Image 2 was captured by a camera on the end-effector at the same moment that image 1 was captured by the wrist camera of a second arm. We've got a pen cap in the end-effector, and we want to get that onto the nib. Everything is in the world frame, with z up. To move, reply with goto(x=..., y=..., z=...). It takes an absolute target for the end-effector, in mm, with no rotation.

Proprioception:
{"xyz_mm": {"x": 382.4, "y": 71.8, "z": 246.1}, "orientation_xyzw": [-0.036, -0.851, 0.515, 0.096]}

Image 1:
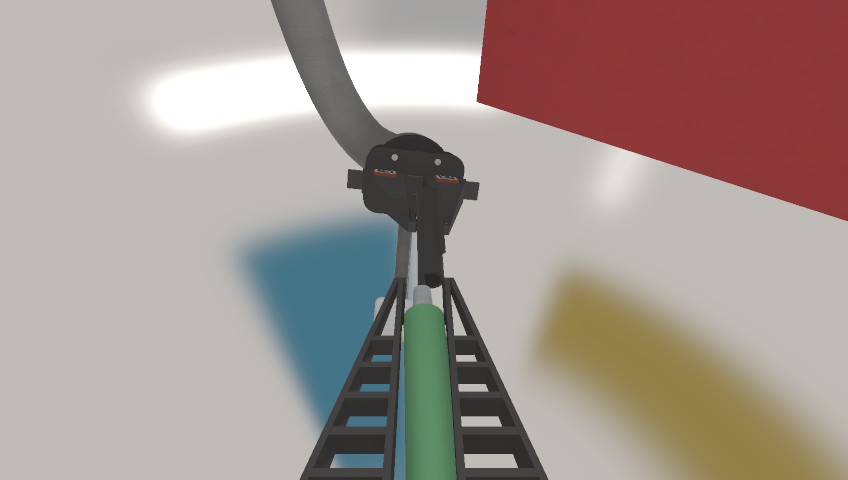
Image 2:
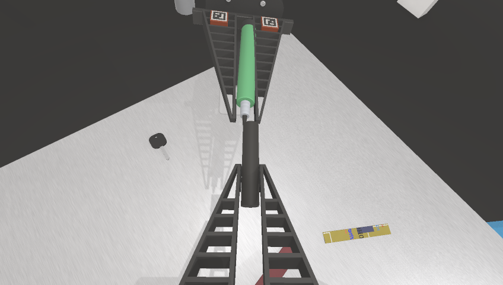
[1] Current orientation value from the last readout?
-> [-0.036, -0.851, 0.515, 0.096]

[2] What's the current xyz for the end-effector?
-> {"x": 382.4, "y": 71.8, "z": 246.1}
